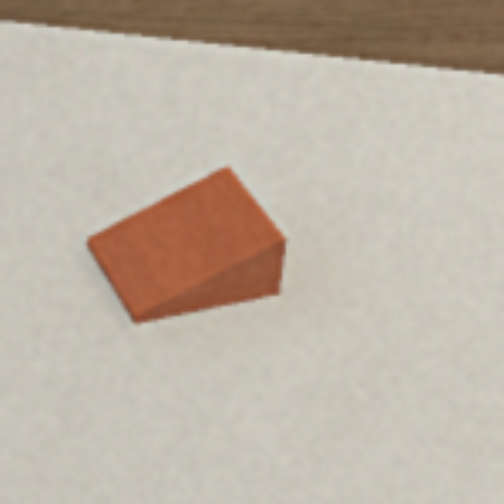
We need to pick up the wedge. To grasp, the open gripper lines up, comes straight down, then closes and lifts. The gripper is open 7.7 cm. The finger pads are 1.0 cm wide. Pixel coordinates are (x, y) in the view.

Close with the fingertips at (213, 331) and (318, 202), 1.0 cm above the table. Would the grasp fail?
Yes.
